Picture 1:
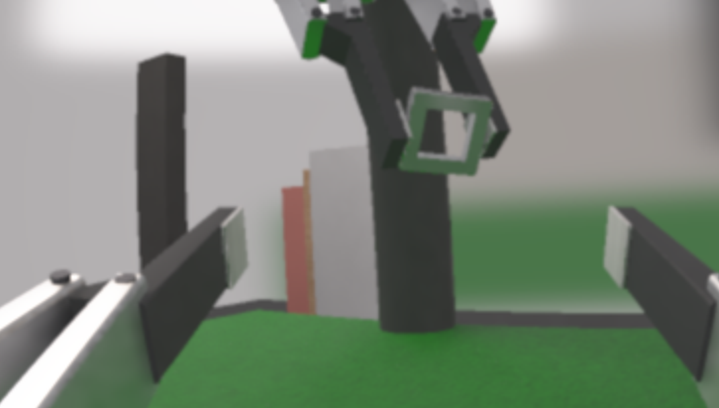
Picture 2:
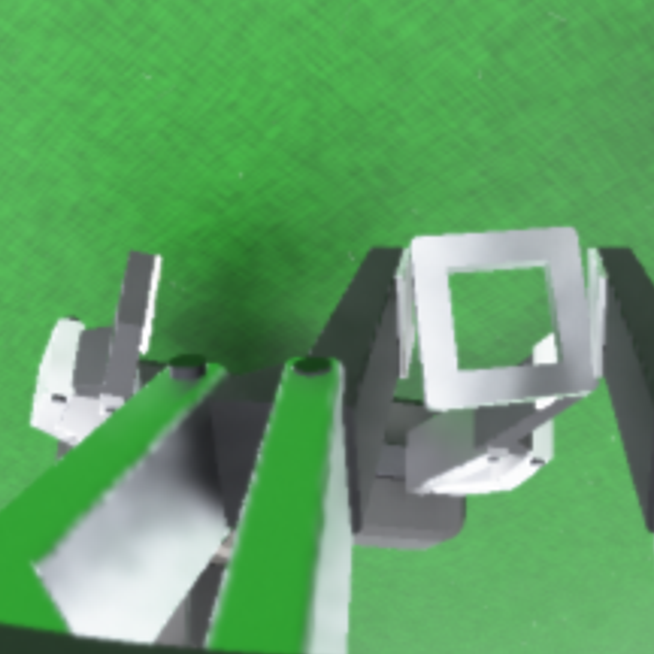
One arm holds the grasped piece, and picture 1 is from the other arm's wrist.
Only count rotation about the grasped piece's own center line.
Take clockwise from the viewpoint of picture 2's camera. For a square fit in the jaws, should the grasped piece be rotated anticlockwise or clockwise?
Clockwise
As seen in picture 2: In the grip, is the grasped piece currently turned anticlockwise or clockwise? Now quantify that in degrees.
Anticlockwise, 7°
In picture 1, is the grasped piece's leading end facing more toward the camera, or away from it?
Toward
